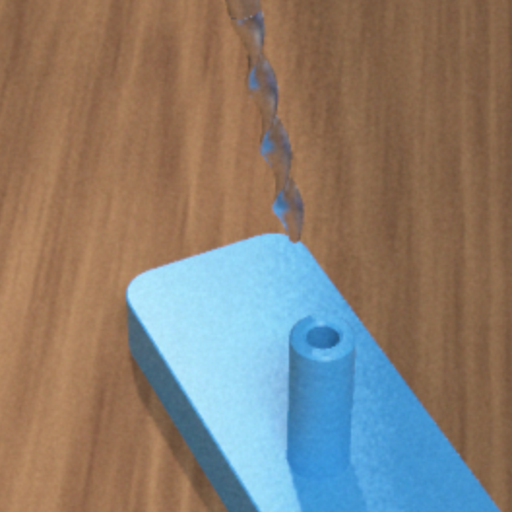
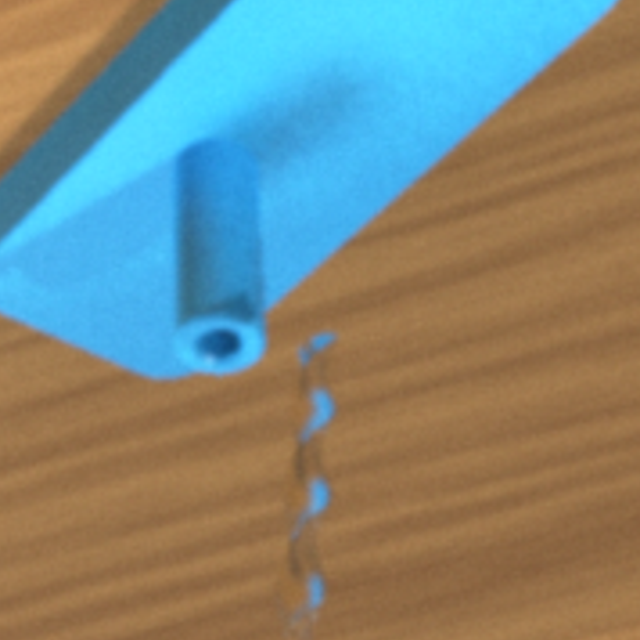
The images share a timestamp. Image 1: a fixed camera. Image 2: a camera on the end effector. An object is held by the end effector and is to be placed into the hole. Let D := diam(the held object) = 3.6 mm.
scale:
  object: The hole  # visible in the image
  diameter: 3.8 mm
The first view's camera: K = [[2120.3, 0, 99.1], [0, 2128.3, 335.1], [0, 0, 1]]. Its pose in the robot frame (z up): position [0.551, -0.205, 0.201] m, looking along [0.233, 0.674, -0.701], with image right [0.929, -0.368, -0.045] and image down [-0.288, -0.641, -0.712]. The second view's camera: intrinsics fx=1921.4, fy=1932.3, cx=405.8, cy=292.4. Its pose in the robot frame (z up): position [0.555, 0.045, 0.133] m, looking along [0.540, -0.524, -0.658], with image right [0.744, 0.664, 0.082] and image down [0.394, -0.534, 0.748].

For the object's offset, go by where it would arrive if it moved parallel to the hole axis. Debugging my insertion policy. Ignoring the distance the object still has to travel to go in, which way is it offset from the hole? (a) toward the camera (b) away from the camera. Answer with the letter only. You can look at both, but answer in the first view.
b
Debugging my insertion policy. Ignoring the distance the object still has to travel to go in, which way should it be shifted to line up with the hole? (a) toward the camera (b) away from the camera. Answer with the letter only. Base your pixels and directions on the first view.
a
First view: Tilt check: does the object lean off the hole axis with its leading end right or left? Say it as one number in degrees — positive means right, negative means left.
+10
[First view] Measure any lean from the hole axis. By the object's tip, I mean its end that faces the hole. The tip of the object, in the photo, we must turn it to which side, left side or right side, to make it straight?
left
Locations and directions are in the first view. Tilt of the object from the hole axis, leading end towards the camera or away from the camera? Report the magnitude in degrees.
away, 1°
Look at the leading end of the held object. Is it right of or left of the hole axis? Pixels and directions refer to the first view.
left
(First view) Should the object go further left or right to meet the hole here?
right
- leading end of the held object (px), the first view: (293, 233)
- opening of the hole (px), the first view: (322, 334)
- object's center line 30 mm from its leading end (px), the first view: (248, 28)
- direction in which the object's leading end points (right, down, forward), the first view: [0.22, 0.69, 0.69]
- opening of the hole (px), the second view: (220, 347)
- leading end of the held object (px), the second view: (318, 344)
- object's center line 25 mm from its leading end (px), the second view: (302, 588)
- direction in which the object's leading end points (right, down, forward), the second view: [0.01, -0.64, 0.77]
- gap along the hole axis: 6 mm
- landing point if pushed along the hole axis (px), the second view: (314, 283)
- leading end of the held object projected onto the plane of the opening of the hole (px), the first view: (292, 273)
